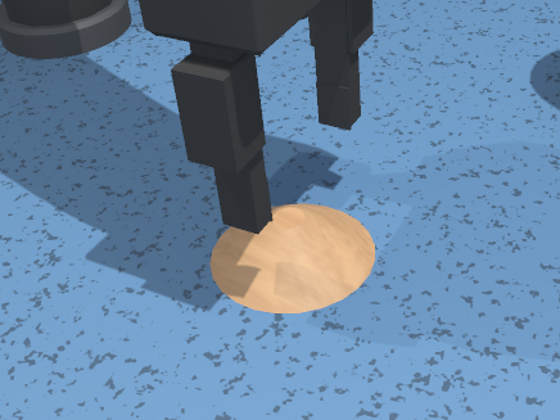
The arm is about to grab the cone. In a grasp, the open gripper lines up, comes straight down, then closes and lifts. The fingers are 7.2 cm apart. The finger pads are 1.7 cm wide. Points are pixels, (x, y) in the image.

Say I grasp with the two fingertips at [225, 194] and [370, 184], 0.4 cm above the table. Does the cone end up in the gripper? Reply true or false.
false
